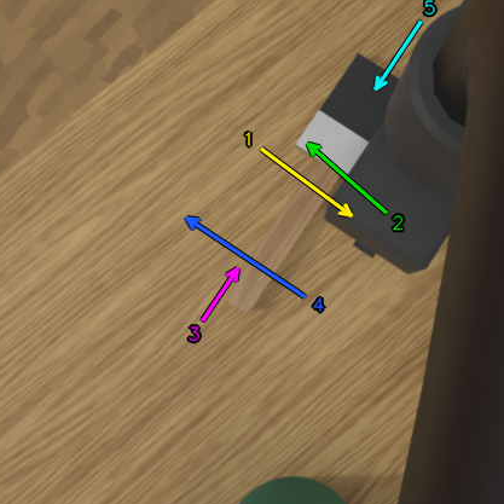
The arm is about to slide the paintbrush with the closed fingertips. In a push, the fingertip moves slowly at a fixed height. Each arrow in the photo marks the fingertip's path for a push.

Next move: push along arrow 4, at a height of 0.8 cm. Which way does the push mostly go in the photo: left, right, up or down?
left

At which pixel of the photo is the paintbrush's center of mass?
[330, 165]

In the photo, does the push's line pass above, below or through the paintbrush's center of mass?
Below it

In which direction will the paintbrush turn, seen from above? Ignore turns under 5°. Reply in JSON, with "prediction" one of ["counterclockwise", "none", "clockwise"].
{"prediction": "clockwise"}
